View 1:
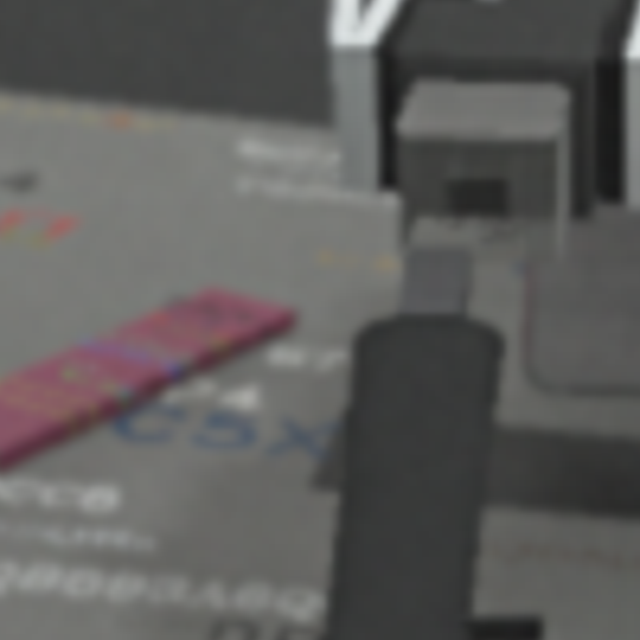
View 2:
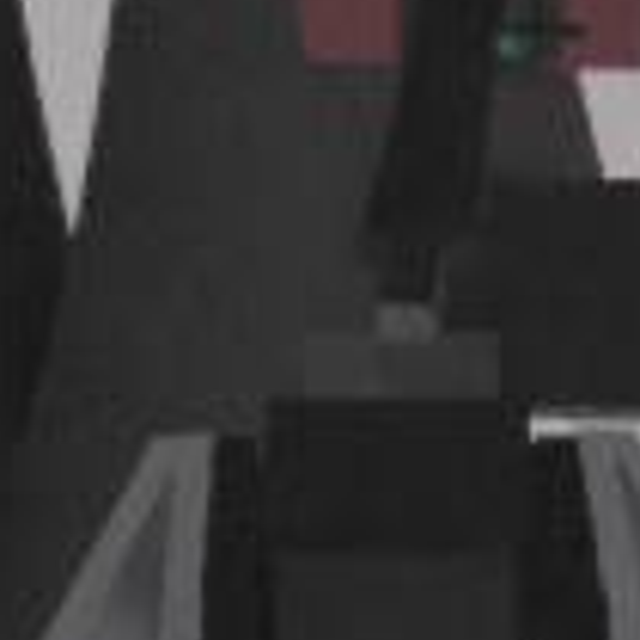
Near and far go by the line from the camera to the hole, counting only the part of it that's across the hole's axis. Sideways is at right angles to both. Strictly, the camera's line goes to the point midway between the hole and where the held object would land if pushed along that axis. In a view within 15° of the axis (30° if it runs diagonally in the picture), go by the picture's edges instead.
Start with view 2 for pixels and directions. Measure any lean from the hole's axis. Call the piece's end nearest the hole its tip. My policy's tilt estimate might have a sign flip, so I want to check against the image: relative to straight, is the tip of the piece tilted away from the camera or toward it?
The tip is tilted away from the camera.
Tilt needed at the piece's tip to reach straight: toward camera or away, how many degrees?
Toward, 6°
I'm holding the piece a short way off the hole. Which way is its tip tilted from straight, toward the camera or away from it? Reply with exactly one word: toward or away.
away
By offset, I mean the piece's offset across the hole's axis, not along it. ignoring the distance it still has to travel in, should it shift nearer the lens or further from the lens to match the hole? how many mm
nearer the lens, 3.5 mm
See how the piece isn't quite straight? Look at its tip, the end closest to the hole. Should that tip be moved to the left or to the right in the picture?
Right
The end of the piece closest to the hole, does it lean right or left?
It leans left.
